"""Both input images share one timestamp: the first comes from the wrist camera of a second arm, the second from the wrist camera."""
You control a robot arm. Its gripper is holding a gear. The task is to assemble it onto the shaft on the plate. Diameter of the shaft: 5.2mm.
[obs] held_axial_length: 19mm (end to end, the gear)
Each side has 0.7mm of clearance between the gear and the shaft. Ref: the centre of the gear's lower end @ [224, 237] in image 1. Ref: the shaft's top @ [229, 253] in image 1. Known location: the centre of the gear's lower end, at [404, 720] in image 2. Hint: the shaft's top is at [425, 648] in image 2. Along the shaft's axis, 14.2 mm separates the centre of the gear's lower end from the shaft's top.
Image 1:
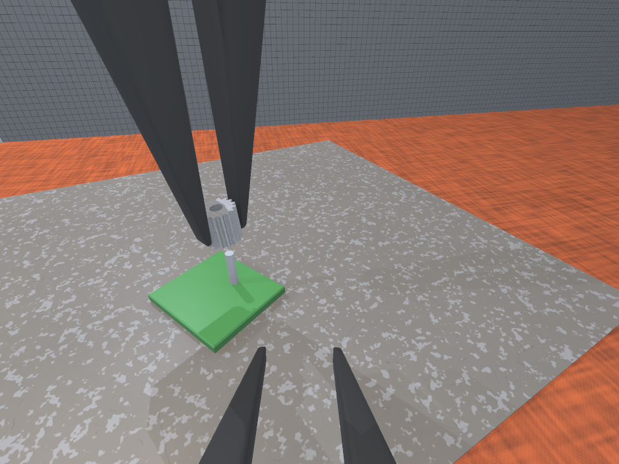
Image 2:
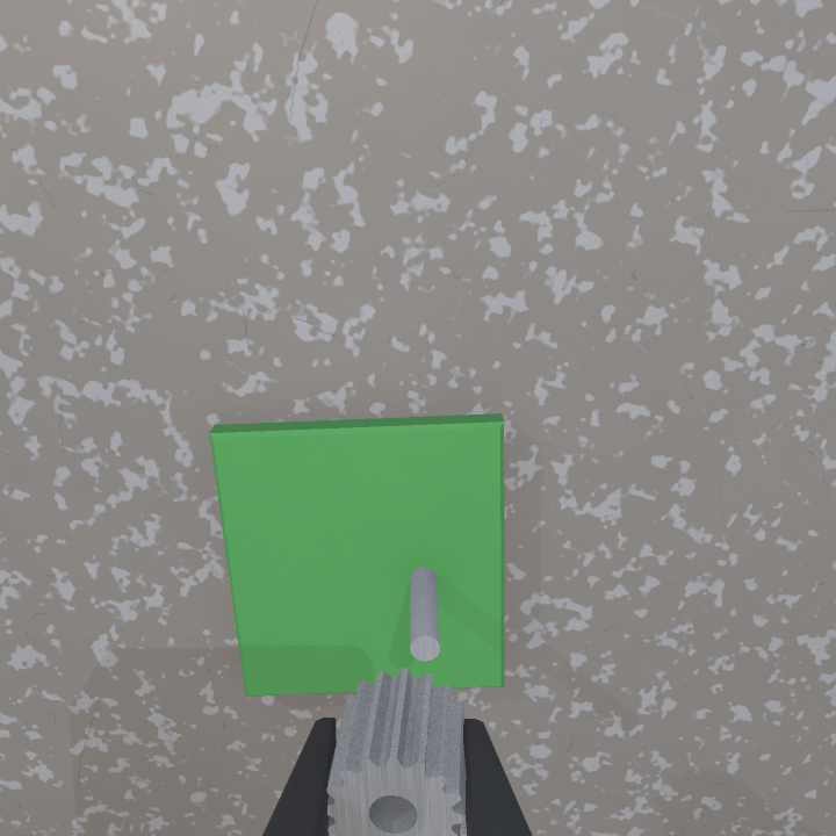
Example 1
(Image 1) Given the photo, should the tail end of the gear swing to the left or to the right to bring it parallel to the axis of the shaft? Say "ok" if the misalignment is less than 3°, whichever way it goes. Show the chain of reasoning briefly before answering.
Leading end at [224, 237]
10 mm back along its center line: [220, 222]
If it were straight, that would be at [221, 222]
The difference has a component of 1.6 px to the left
At about 1.98 px/mm, that's 1.6 / 1.98 = 0.8 mm
Its tail end leans asin(0.8 / 10) = 5° that way, so its leading end points to the right
So: right
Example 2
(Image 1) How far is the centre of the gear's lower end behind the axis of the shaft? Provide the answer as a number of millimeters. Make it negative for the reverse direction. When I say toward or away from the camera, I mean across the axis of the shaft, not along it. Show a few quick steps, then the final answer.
Image 1: leading end at [224, 237], shaft at [229, 253]
Image 2: leading end at [404, 720], shaft at [425, 648]
Let g be the gap along the axis, d the offset away from image 1's camera, and s the offset to the right in image 1
s ≈ -1.2 mm
In image 1 it looks 8.6 mm out along the axis: 0.8 g + 0.6 d = 8.6
In image 2 it looks 10.9 mm out along the axis: 0.59 g - 0.66 d + 0.46 s = 10.9
Solving: g = 14.2 mm, d = -4.6 mm
So: -4.6
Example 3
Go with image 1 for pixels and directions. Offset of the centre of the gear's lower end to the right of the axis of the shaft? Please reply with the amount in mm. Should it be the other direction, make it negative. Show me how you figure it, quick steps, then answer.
Leading end at [224, 237], shaft at [229, 253]
Gap along the axis ≈ 14.2 mm
Pushed straight on, it lands at [228, 258]
Its miss has a component of 2.1 px to the left
Scale that way ≈ 1.8 px/mm
Offset = 2.1 / 1.8 = 1.2 mm
So: -1.2
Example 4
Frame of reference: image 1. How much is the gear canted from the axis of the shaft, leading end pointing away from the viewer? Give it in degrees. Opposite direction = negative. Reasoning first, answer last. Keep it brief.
If it were straight, the gear would be seen about 56° from end-on
It's seen about 55° from end-on
Its tail end leans 56 - 55 = 1° toward the viewer, so its leading end points away from the viewer
So: 1
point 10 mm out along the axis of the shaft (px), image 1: [226, 239]
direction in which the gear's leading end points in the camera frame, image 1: [0.06, 0.79, 0.61]
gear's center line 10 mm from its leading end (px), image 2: [399, 766]
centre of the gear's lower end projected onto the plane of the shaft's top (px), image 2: [405, 664]
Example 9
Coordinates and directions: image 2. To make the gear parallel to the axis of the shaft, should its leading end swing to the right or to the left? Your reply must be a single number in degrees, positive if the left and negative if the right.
5
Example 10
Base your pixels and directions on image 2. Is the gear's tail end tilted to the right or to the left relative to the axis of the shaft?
left
